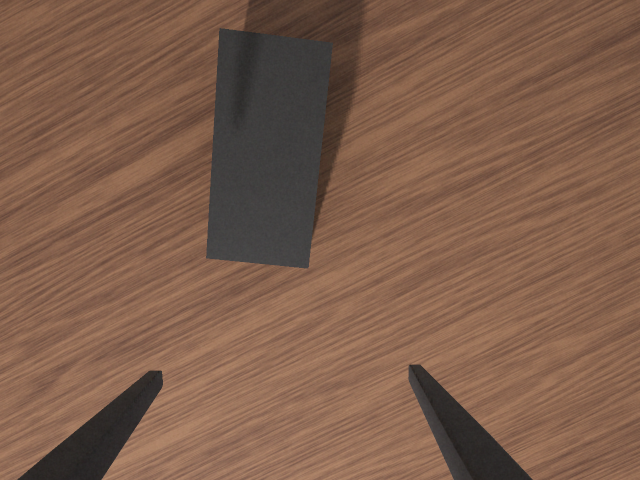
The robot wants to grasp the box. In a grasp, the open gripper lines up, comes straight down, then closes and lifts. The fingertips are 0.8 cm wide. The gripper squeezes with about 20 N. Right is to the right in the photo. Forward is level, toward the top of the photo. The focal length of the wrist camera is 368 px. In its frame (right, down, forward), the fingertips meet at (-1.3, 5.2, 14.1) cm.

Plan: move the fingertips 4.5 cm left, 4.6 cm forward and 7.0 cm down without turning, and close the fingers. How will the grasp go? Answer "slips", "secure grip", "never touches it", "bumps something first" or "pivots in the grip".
bumps something first

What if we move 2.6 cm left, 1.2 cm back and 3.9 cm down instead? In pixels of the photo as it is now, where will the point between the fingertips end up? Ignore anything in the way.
(239, 355)

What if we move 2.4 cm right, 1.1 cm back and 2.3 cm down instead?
(343, 369)
